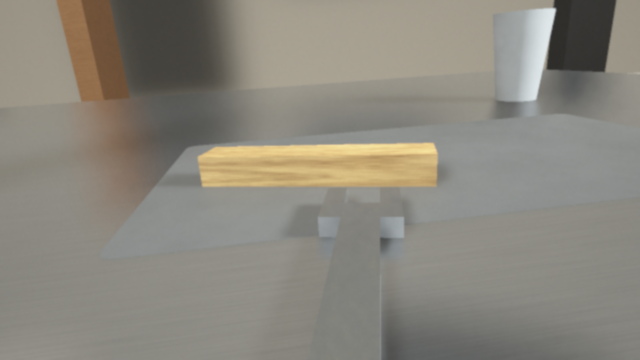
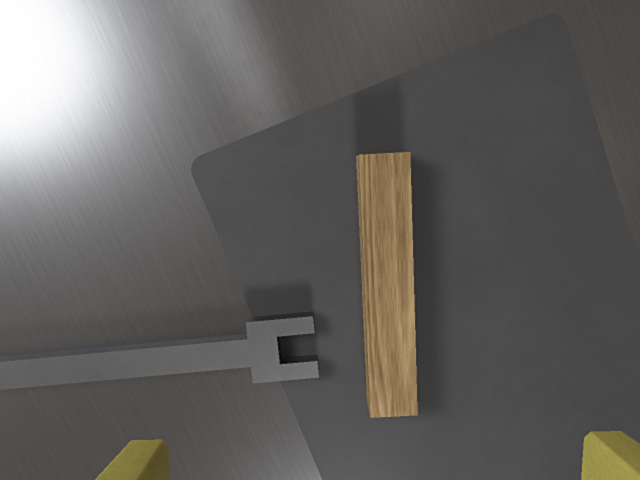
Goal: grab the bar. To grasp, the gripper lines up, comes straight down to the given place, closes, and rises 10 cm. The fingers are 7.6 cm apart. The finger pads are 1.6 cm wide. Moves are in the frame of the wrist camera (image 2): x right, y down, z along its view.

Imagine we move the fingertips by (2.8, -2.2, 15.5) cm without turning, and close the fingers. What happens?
It's held firmly, and lifts cleanly.

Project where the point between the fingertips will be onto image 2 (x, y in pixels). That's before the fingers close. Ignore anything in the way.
(395, 280)

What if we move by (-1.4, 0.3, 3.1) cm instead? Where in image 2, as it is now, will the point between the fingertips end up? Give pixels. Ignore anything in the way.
(306, 424)

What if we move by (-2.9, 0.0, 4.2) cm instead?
(253, 396)

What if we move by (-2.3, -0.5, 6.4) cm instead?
(280, 356)

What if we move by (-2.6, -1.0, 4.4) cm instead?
(262, 357)

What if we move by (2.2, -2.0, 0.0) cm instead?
(496, 365)
